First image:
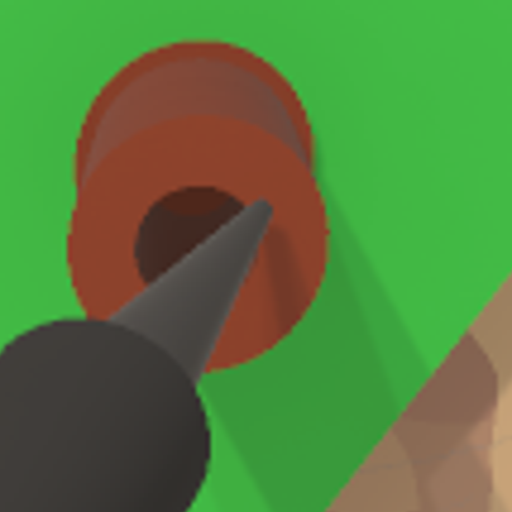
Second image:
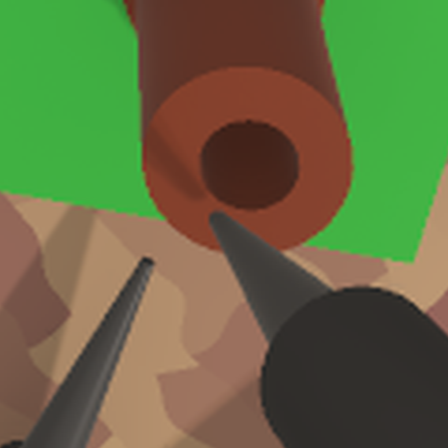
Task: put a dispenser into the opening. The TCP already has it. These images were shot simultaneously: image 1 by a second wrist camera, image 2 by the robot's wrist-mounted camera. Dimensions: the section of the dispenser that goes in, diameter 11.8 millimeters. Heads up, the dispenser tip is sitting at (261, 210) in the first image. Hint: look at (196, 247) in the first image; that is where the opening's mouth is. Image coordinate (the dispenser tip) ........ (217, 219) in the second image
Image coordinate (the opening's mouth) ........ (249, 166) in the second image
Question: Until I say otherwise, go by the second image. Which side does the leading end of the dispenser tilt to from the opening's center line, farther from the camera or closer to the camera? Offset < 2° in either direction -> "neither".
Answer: Farther

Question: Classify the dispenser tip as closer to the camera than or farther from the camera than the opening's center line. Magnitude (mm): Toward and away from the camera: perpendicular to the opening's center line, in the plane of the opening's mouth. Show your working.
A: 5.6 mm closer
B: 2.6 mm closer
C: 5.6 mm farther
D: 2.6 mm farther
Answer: Leading end at (217, 219), opening at (249, 166)
Gap along the axis ≈ 2.5 mm
Pushed straight in, it lands at (216, 208)
Its miss has a component of 40.0 px farther from the camera
Scale that way ≈ 7.17 px/mm
Offset = 40.0 / 7.17 = 5.6 mm
Answer: C

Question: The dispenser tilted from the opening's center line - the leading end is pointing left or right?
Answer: Left
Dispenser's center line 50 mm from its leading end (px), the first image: (100, 420)
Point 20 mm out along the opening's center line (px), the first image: (198, 291)
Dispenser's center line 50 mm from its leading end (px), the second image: (345, 369)
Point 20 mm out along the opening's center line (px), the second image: (262, 253)
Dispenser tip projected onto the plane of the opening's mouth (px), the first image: (260, 206)

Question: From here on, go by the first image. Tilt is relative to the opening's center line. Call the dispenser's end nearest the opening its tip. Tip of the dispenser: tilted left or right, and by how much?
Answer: Right by 15°

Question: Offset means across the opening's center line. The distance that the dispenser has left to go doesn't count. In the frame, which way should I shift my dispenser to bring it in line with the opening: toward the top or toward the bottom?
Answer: bottom

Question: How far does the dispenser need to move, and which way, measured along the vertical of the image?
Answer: 4.3 mm toward the bottom

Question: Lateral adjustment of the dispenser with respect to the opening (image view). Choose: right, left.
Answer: Left
